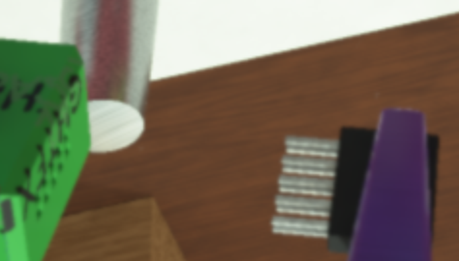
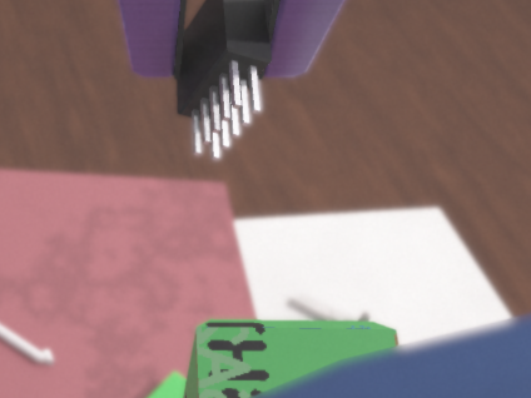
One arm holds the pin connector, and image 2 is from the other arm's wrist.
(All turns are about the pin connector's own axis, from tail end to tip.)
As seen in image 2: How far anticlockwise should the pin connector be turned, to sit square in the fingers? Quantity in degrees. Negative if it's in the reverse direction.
22
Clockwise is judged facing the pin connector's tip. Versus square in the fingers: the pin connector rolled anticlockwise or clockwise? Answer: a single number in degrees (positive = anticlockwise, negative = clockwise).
-22
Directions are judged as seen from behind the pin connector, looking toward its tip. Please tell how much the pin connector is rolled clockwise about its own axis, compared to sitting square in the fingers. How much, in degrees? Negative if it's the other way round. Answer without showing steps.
-22
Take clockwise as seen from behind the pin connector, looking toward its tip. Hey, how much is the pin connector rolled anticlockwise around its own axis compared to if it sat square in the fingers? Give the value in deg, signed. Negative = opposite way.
22
